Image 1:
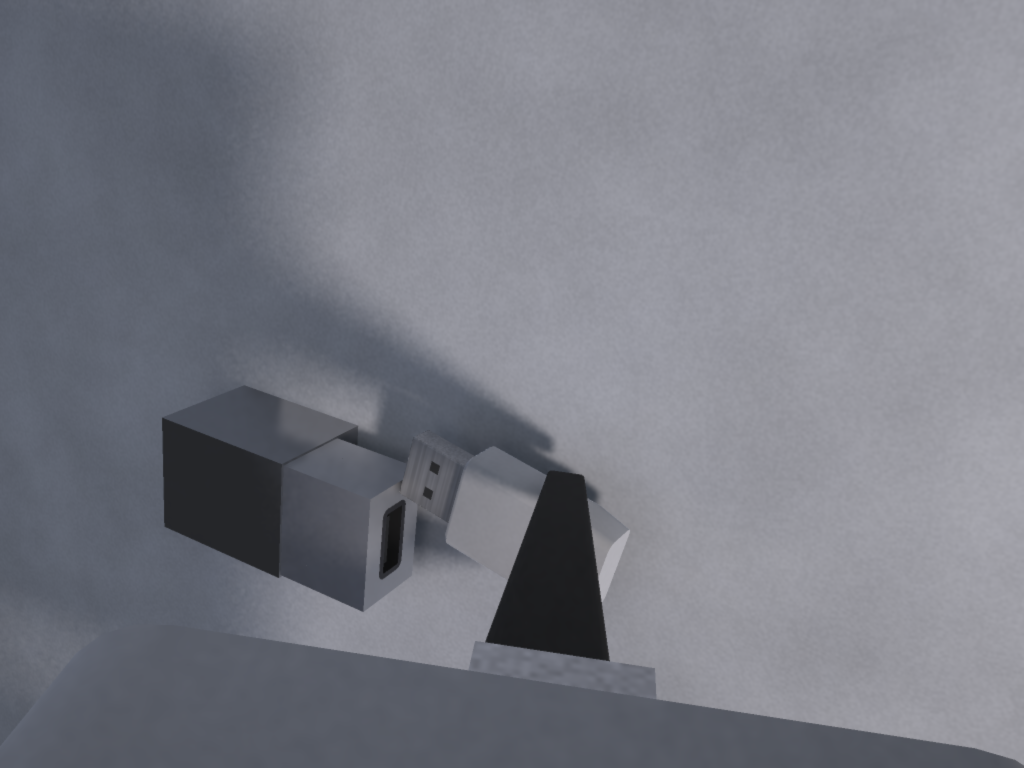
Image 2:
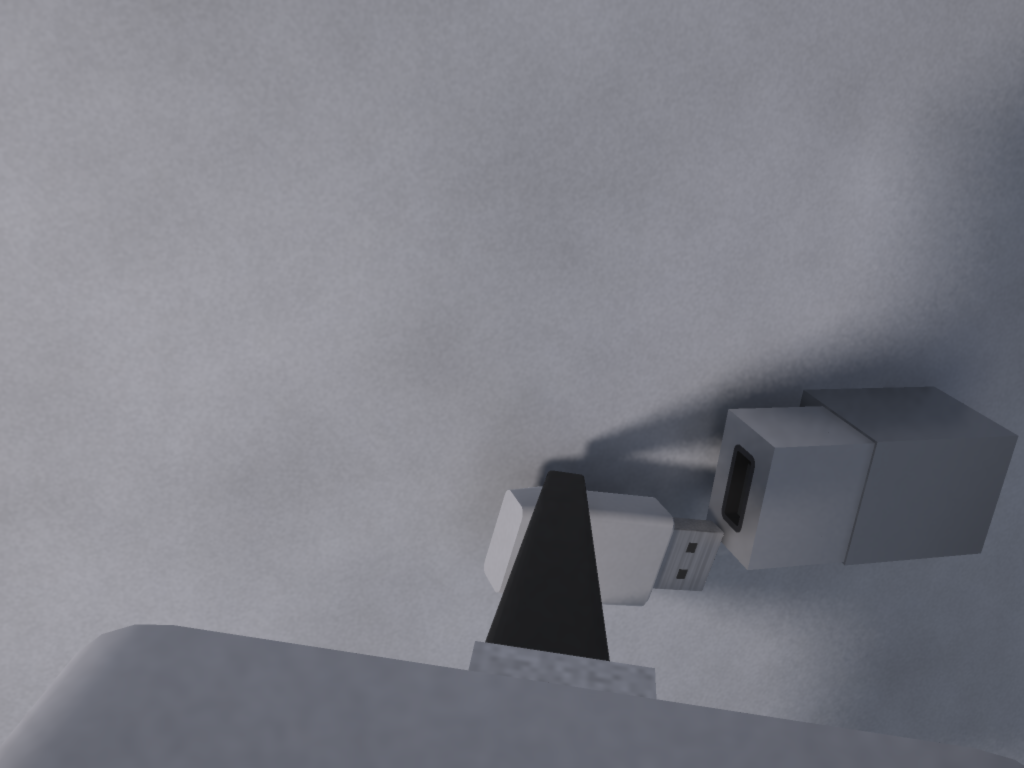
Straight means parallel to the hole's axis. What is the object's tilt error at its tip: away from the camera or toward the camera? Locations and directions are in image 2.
The tip is off by 7° away from the camera.

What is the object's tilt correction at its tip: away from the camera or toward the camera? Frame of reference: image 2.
The tip needs 7° toward the camera.

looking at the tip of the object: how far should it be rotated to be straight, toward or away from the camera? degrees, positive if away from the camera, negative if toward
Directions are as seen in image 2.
-7°

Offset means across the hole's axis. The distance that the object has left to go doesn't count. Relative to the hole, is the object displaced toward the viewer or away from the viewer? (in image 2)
Away from the viewer

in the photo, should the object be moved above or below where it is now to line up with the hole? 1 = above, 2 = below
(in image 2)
1

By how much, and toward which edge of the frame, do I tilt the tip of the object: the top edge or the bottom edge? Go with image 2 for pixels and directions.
7° toward the top edge

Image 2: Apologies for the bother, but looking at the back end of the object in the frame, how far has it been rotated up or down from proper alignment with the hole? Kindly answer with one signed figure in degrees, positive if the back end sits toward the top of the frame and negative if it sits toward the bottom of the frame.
+7°
